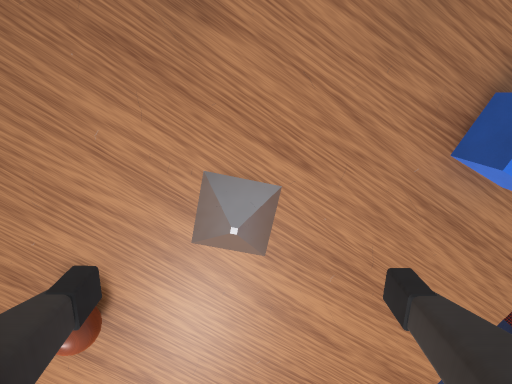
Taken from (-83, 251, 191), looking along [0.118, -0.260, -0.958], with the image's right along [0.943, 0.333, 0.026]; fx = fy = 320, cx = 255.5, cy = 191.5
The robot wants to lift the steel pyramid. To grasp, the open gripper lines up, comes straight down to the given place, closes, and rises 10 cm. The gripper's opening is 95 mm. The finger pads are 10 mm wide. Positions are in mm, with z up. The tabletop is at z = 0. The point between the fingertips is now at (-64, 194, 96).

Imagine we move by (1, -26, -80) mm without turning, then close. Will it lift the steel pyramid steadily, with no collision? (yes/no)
no
